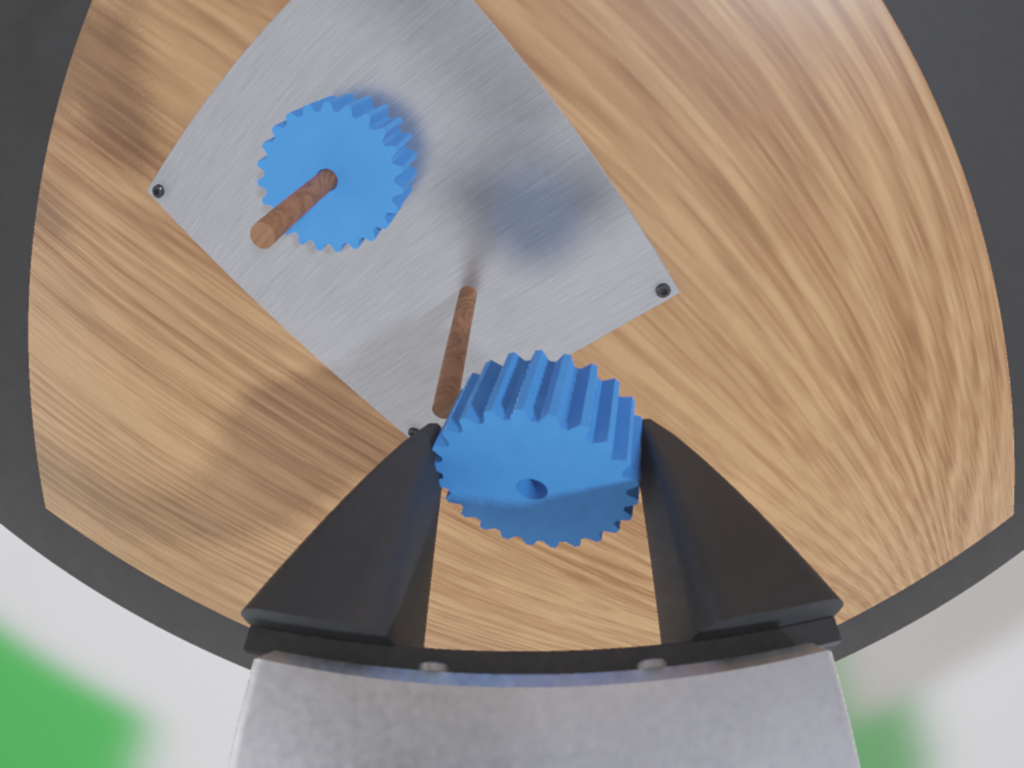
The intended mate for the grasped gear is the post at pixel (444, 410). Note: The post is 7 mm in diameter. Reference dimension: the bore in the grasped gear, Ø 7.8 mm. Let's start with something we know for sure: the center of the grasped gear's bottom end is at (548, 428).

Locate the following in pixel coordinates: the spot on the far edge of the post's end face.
(444, 419)
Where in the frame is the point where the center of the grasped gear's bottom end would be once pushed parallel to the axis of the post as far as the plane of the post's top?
(547, 411)
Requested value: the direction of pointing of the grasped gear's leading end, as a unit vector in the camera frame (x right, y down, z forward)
[0.22, -0.60, 0.77]
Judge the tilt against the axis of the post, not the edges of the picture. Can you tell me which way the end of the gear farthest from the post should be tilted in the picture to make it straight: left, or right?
Right
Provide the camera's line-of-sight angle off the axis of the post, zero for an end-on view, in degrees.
44°
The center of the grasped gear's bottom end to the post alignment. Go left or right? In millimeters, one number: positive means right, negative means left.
-28
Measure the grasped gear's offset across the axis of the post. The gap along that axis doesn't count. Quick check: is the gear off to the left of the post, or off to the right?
It's off to the right.
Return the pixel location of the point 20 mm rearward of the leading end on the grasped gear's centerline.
(532, 485)
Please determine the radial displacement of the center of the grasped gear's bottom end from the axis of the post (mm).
28 mm
